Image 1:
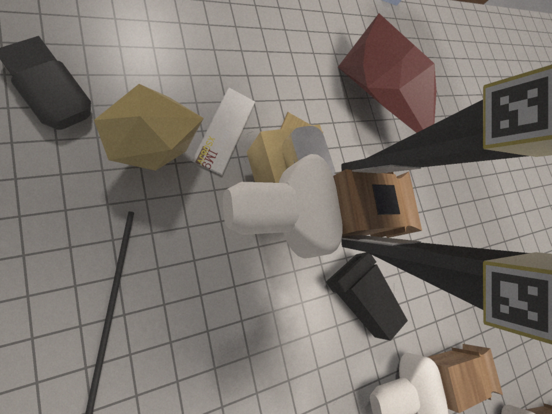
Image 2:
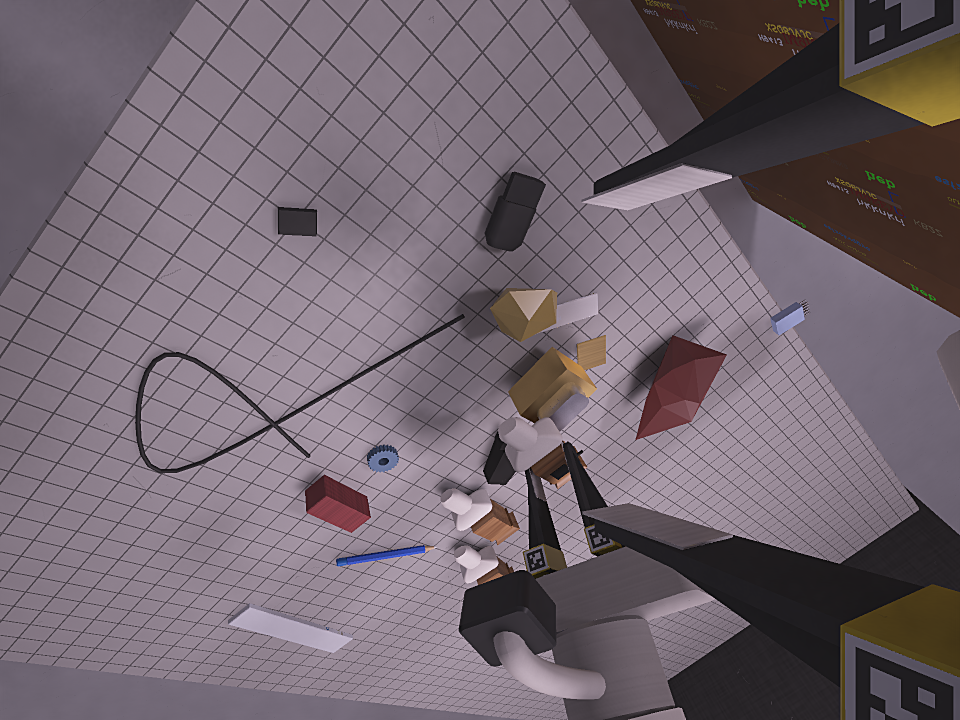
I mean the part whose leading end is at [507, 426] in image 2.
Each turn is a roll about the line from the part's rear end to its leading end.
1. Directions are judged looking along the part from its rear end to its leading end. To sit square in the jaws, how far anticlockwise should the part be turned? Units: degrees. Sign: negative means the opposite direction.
+14
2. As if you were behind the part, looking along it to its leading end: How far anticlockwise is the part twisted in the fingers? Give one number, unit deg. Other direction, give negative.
-14
